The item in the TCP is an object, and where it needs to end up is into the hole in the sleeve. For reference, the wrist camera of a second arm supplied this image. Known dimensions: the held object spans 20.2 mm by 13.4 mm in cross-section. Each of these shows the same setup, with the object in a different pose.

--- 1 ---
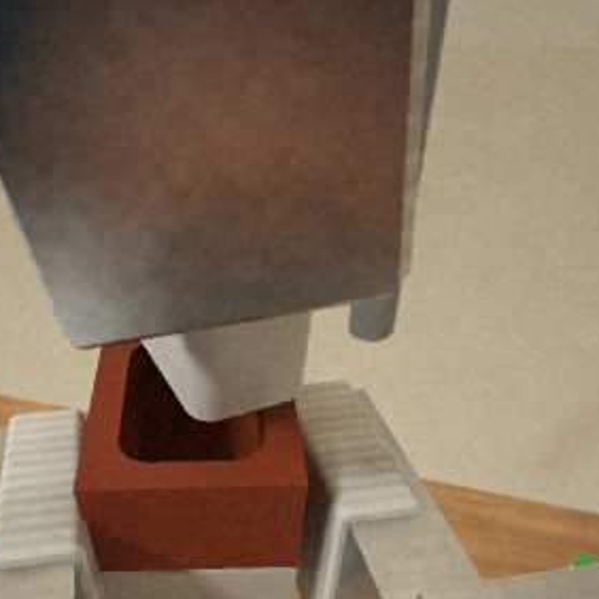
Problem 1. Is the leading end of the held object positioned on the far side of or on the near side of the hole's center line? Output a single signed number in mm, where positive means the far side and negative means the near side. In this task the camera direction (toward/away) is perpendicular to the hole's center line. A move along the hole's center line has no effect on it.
3.0

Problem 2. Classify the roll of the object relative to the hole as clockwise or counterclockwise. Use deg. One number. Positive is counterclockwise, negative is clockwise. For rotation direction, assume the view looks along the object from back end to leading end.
23

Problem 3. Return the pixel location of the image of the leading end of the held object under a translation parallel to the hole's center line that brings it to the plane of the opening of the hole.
(216, 377)

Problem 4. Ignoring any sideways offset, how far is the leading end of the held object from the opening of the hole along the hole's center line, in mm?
1.6 mm

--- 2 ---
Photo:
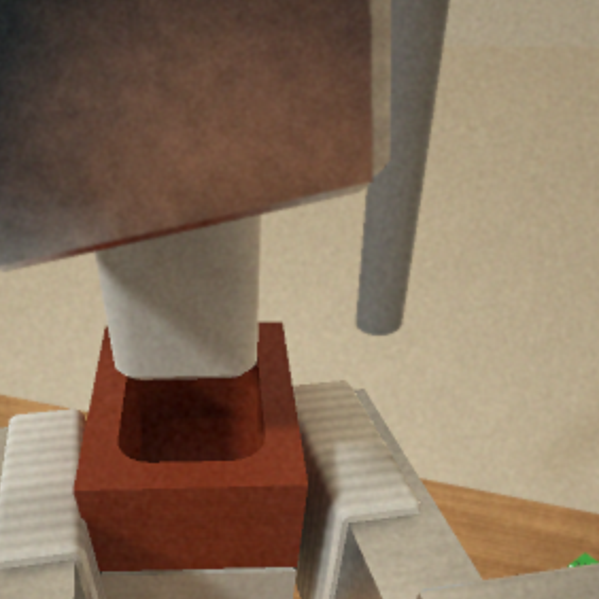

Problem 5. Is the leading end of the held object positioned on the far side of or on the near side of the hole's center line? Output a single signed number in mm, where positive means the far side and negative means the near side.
0.0

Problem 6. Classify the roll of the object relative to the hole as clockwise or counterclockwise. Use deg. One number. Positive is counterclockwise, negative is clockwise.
0

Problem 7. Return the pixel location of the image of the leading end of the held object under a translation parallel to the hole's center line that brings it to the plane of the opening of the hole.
(192, 394)

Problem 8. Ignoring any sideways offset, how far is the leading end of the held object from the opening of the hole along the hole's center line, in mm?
8.6 mm

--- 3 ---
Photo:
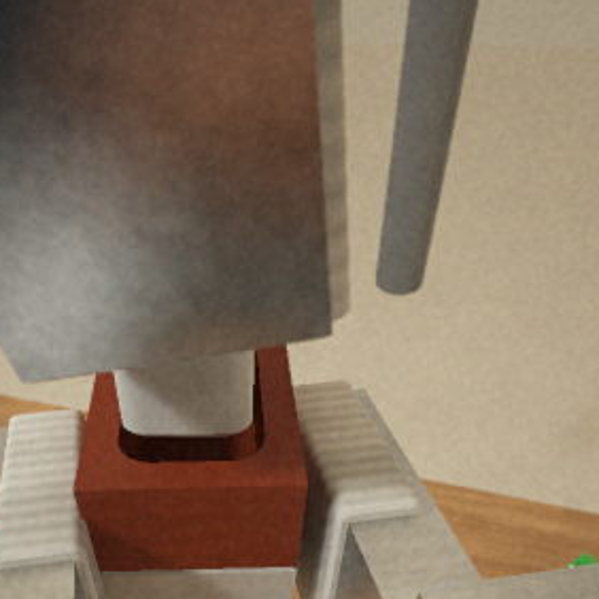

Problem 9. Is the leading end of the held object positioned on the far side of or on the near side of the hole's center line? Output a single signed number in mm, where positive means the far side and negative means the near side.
-0.4

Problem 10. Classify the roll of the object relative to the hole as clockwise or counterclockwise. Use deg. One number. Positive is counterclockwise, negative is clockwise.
-2

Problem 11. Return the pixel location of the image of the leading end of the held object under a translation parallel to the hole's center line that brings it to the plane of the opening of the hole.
(192, 396)

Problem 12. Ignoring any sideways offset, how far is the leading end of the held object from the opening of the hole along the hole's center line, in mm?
1.0 mm

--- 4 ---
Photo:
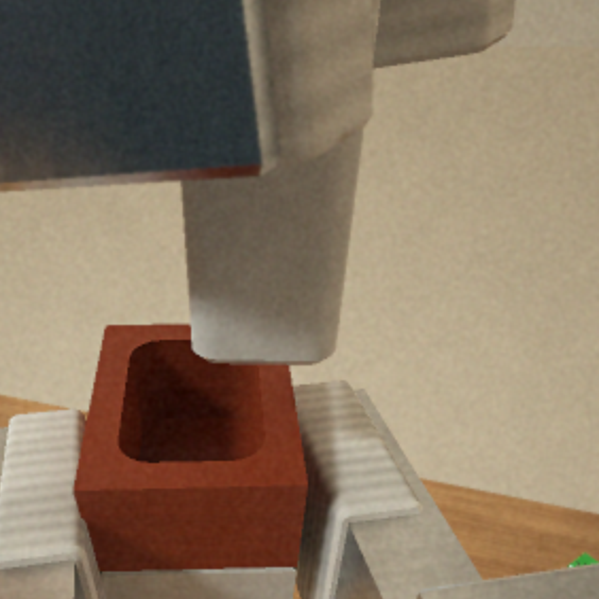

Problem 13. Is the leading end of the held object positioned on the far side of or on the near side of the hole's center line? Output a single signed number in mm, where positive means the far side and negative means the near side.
0.3

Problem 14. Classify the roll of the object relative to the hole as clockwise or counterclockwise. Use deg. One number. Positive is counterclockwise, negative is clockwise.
-5

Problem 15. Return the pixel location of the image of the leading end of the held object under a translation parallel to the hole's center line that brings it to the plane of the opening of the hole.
(262, 391)

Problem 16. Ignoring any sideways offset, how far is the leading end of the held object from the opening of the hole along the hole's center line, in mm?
9.3 mm

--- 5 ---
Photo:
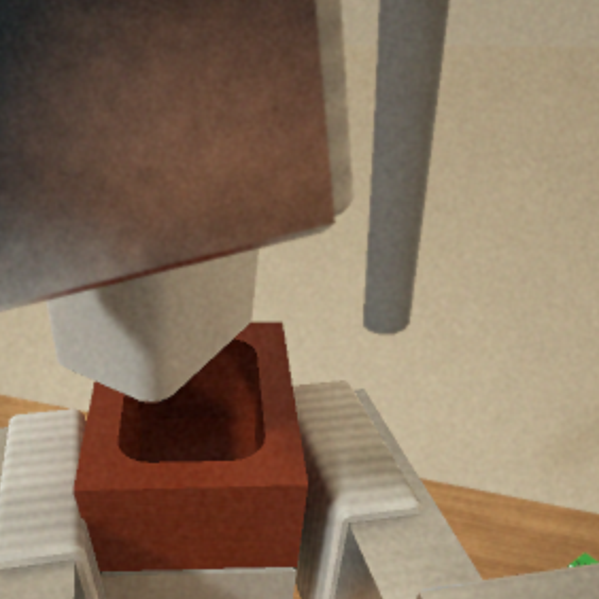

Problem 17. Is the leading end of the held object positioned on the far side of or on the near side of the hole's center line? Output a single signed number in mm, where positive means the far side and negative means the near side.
0.5

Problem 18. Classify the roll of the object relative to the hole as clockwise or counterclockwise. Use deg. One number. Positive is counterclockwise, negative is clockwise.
-31

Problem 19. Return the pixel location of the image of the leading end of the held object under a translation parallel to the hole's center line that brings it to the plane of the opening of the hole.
(165, 393)

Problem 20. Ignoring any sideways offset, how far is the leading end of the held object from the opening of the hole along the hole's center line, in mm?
6.5 mm

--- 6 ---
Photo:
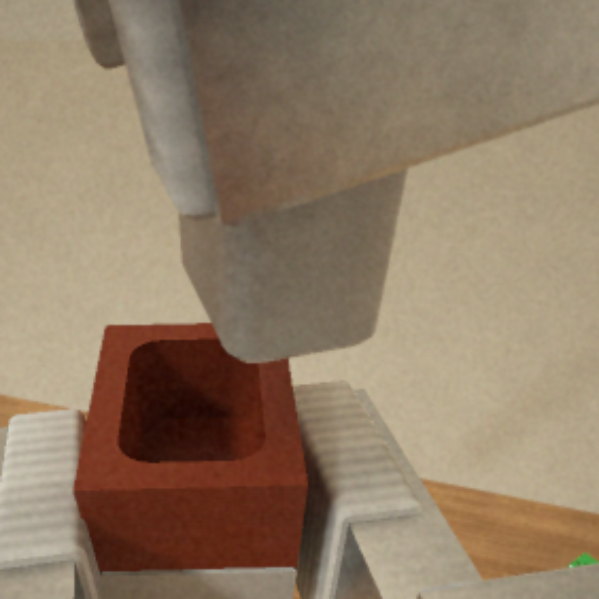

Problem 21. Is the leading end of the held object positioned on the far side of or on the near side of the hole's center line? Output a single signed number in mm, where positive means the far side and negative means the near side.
-3.7

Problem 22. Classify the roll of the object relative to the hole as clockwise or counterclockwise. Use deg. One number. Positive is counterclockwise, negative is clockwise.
14

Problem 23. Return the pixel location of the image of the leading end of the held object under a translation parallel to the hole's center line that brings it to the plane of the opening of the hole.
(265, 414)

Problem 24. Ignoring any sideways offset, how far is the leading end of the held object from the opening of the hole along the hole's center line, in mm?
13.2 mm

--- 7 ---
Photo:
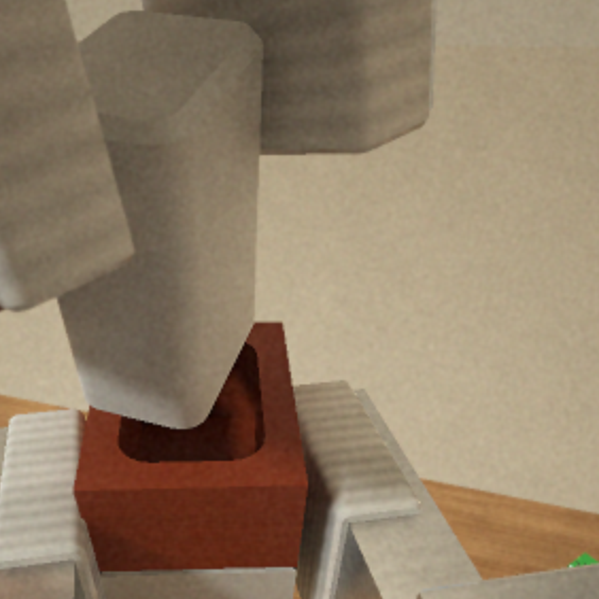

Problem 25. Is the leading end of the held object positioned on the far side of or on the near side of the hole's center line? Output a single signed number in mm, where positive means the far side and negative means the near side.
0.6

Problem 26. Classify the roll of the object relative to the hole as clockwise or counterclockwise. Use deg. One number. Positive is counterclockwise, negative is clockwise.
-21

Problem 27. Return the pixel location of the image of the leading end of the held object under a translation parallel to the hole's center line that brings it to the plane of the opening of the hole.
(176, 391)

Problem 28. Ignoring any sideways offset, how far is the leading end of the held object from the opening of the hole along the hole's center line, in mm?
4.0 mm
